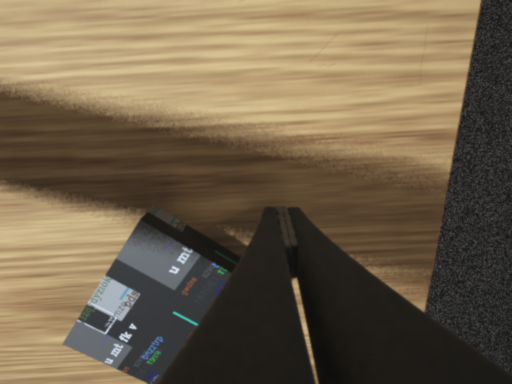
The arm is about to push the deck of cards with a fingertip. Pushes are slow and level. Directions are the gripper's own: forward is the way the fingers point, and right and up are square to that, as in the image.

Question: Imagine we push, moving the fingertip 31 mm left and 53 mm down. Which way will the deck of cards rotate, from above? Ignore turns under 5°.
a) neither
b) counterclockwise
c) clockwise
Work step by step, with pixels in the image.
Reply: The push goes from (281, 219) to (223, 306).
In the image, it goes mostly down.
The center of mass is at (160, 304).
The push's line passes right of the center of mass.
Pushing down, right of the center of mass, turns it clockwise.
Answer: c

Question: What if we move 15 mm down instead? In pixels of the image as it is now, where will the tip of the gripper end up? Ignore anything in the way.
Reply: (280, 245)

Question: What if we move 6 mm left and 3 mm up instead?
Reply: (268, 214)

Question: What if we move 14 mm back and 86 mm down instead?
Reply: (280, 374)
